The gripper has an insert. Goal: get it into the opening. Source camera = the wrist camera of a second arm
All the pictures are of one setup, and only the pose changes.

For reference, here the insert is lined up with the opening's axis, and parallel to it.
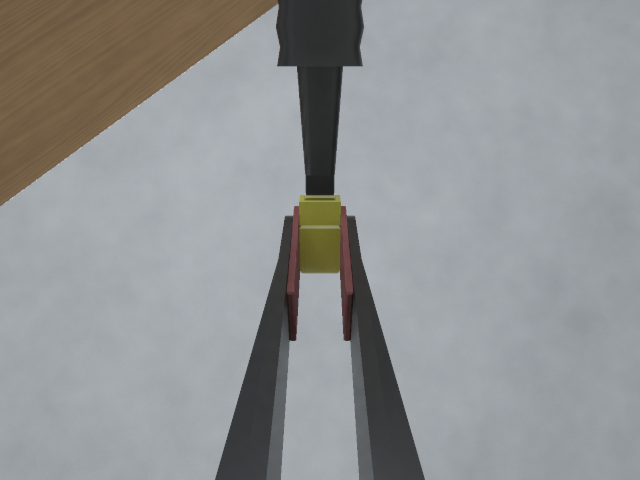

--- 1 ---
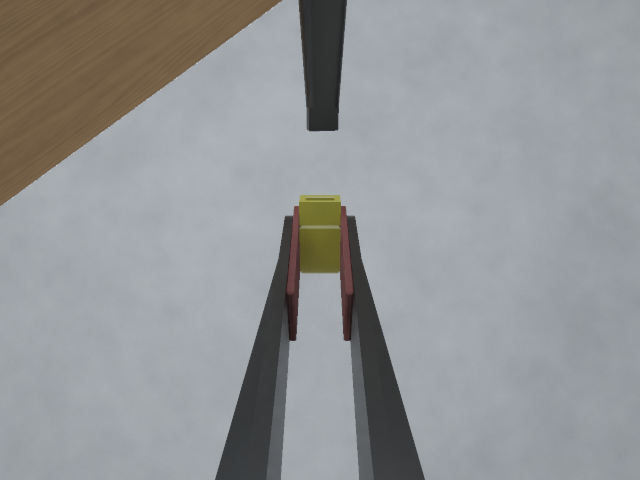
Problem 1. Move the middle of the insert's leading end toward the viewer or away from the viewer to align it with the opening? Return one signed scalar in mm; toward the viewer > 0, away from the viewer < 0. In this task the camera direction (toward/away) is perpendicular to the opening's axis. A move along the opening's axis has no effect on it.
-1
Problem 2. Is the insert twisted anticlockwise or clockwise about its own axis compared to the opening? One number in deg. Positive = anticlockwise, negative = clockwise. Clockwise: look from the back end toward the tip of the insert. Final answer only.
13
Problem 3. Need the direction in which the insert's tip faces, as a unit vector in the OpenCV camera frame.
[0.00, 0.93, 0.37]
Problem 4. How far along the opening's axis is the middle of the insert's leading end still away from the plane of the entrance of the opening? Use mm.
20 mm

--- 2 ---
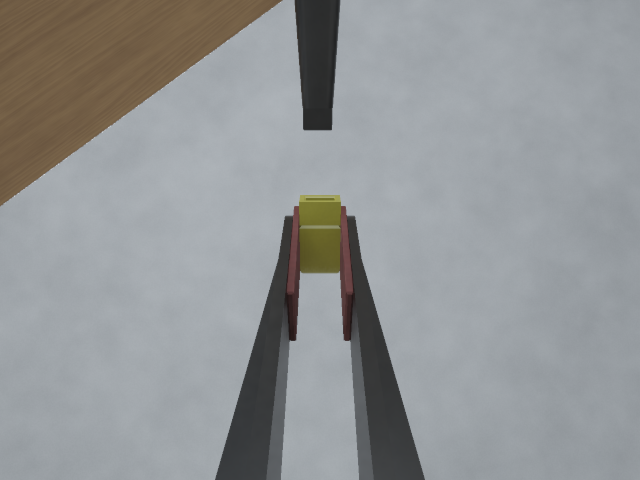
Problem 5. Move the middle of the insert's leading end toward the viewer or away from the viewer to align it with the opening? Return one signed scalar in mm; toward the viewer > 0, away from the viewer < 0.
4
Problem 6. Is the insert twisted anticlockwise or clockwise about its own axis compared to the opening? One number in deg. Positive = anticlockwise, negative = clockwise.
-1
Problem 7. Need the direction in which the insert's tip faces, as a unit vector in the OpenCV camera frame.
[0.00, 0.93, 0.37]
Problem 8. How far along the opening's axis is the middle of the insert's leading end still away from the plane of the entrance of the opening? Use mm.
20 mm

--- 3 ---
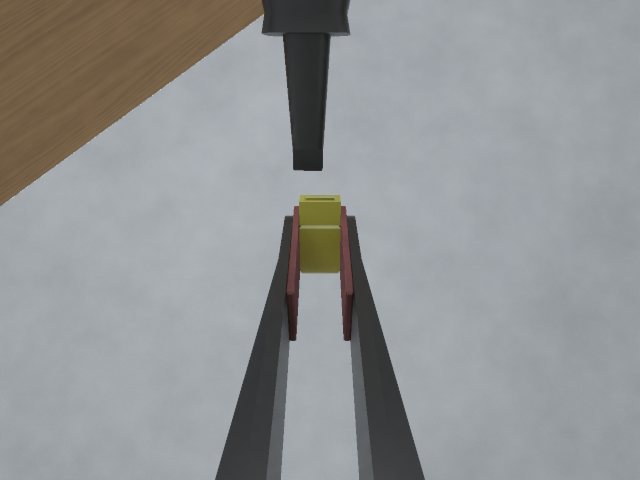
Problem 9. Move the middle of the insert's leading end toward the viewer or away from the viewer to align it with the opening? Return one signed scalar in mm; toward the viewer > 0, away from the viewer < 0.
-1
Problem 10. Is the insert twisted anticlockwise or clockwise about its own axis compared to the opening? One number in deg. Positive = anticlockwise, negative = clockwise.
-4
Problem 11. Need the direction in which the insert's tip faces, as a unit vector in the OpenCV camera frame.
[0.00, 0.93, 0.37]
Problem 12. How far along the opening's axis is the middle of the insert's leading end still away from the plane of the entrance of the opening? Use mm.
9 mm

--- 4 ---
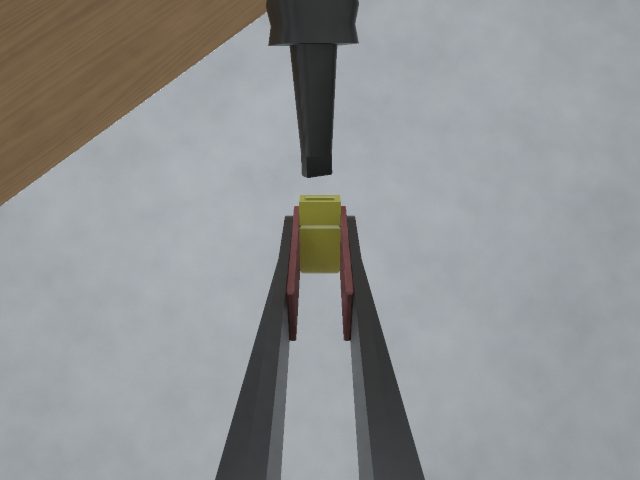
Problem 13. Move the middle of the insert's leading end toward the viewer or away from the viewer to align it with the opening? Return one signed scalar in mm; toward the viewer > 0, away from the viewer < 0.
1
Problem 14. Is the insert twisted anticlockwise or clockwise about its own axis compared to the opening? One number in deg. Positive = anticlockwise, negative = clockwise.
28
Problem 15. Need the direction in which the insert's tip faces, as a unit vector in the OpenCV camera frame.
[0.02, 0.93, 0.37]
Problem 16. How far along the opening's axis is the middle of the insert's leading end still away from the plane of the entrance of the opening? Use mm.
7 mm

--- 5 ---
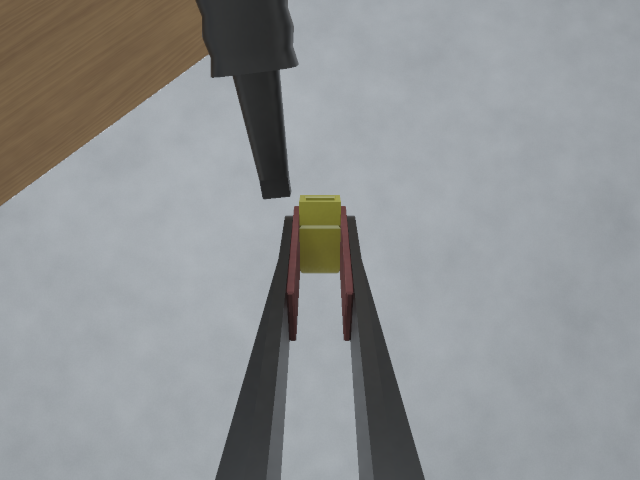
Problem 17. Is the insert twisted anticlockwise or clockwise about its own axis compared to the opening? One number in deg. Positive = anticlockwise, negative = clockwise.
-2
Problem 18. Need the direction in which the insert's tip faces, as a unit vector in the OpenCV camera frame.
[0.12, 0.89, 0.43]
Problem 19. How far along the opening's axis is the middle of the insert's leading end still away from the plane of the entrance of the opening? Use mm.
1 mm

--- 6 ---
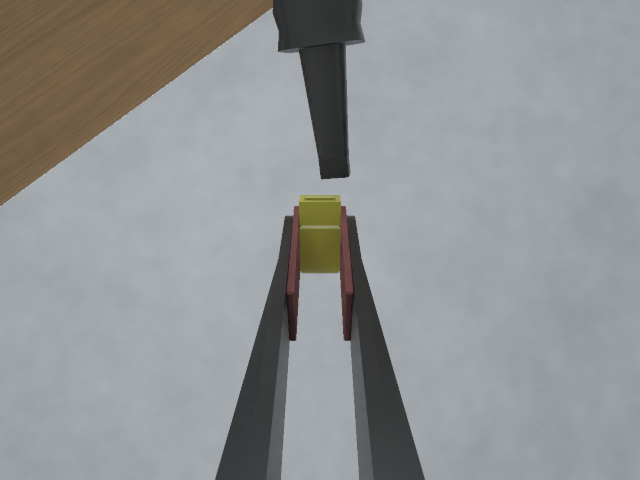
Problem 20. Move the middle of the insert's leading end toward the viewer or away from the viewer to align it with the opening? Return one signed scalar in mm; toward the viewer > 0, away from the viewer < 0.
0
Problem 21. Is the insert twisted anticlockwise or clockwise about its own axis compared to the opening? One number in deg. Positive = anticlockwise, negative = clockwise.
-12
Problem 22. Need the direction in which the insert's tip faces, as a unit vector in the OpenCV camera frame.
[0.11, 0.93, 0.34]
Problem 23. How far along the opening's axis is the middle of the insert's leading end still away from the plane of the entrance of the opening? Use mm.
7 mm

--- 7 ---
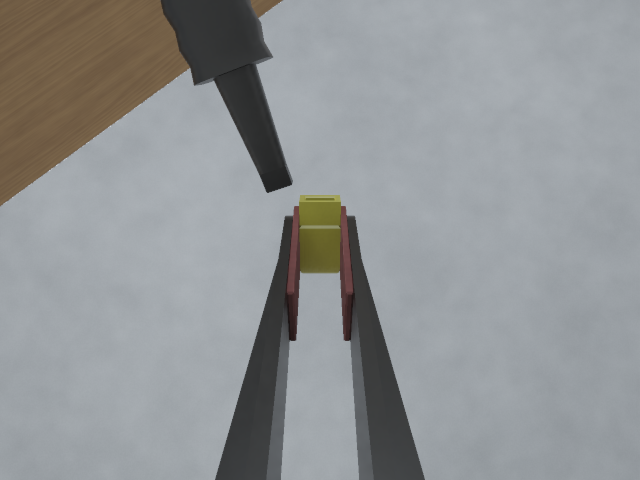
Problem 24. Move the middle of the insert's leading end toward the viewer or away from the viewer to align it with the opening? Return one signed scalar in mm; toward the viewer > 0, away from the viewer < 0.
5
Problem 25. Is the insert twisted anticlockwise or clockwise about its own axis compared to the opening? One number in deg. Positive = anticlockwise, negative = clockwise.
-2
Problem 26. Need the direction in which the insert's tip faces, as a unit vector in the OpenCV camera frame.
[0.33, 0.88, 0.34]
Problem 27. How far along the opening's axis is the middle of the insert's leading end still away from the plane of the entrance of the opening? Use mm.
2 mm
